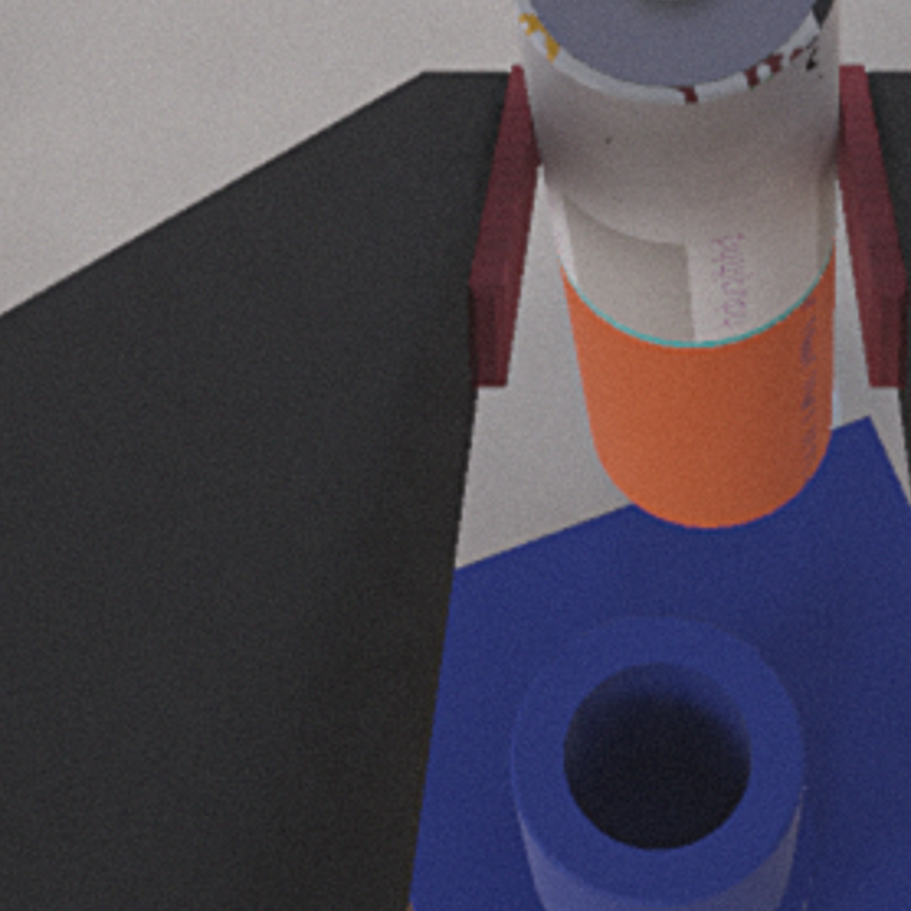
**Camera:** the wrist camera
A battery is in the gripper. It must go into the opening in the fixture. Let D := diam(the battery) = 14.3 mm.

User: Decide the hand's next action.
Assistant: Swing the battery's rear end 2° to the right, pivoting on its tip. Shift the battery 3.8 mm to the left and 4.1 mm toward the viewer. Then slide it straight in.

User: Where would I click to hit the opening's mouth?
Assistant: (657, 754)

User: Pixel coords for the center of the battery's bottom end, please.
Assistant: (711, 415)

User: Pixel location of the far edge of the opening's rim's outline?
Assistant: (657, 662)

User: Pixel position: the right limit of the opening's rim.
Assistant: (752, 754)

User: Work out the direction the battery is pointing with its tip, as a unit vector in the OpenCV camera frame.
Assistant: [0.04, 0.48, 0.87]

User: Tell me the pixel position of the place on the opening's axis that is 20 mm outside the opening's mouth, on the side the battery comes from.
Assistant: (655, 683)

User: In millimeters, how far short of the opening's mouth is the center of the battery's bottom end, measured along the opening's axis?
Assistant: Hard to tell when looking along the axis: roughly 42 to 64 mm. A look from the side would settle it.

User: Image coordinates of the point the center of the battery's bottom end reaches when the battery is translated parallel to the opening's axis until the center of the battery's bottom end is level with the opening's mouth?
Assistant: (705, 703)
